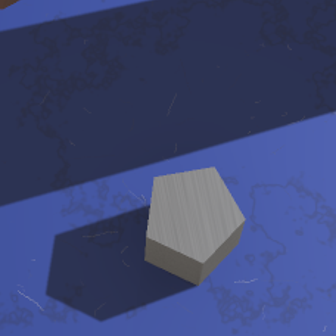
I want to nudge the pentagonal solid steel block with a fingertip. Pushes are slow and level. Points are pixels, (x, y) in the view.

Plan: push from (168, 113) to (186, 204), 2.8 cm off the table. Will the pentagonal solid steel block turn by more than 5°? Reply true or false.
false
